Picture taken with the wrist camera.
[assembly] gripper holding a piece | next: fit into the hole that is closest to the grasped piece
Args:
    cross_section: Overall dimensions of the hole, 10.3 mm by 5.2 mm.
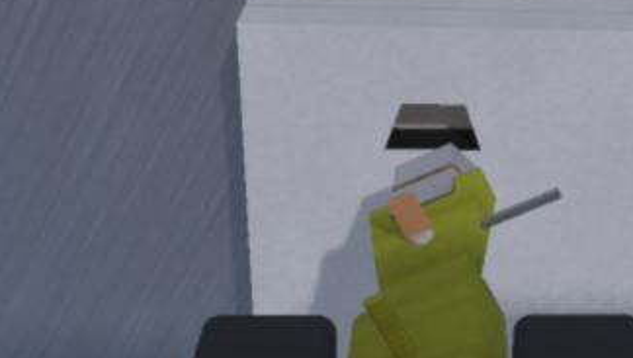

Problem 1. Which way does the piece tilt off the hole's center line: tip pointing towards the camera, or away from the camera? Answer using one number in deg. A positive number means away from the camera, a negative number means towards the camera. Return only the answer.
-3
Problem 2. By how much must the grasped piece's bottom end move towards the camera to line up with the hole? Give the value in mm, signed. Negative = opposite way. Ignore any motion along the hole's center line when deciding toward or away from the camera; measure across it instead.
0.0
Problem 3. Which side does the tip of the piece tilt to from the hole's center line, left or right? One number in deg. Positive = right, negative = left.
1
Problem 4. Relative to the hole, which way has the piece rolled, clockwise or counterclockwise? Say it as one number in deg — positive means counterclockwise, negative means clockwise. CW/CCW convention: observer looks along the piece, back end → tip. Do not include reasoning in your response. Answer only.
26
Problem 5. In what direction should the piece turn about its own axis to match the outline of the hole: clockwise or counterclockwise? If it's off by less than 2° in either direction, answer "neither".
Clockwise
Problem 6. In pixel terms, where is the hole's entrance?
[433, 127]
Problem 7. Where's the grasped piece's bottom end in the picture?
[433, 171]
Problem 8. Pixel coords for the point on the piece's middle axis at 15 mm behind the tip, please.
[430, 253]
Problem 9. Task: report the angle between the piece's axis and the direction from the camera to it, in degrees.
28
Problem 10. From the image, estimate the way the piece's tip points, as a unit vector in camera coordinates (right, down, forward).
[-0.07, -0.46, 0.89]
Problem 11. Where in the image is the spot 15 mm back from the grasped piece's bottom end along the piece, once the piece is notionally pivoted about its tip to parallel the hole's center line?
[433, 245]
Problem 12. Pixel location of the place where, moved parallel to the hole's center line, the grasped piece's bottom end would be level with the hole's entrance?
[433, 127]
